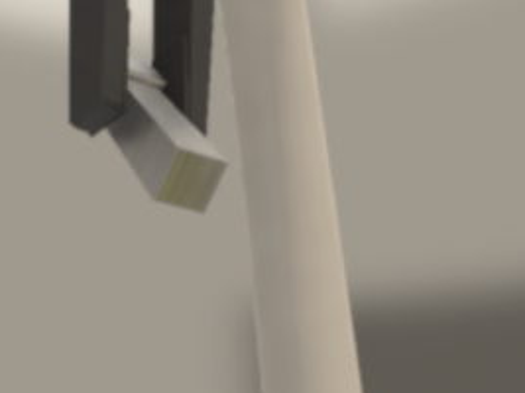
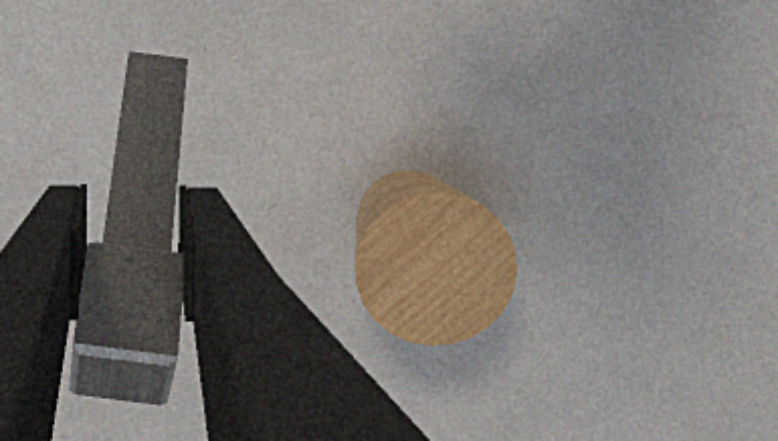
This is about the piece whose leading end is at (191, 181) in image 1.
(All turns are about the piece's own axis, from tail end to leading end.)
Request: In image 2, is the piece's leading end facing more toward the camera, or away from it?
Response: away

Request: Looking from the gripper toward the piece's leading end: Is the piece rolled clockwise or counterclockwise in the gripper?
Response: clockwise
